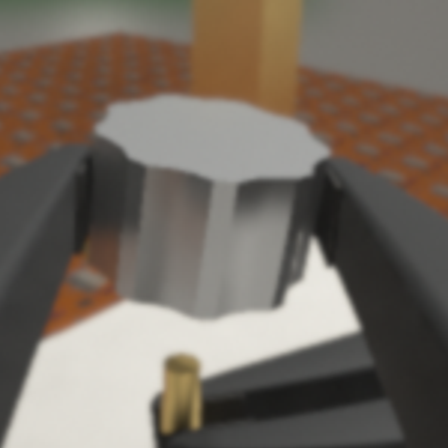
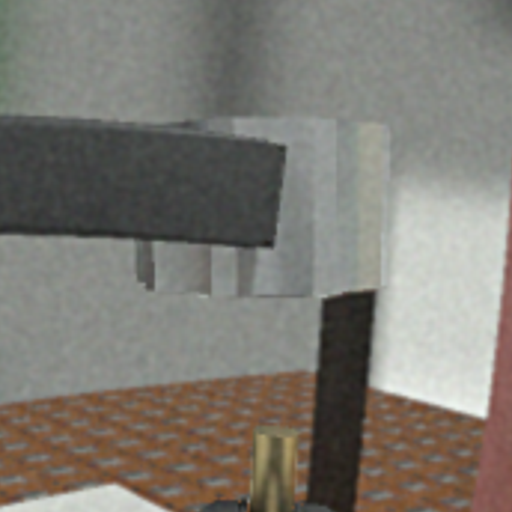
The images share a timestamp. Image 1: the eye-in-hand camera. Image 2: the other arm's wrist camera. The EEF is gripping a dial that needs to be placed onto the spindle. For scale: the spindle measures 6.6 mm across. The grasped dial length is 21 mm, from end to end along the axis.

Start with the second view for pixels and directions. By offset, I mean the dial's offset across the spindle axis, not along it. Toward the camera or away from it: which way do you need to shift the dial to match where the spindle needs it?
Away
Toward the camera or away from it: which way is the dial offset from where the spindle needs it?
Toward
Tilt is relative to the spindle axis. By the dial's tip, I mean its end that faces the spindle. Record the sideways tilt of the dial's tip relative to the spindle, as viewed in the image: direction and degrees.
Right, 4°
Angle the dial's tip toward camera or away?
toward
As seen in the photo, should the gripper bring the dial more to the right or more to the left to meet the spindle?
It should bring it more to the right.
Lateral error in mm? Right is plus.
-3.3 mm
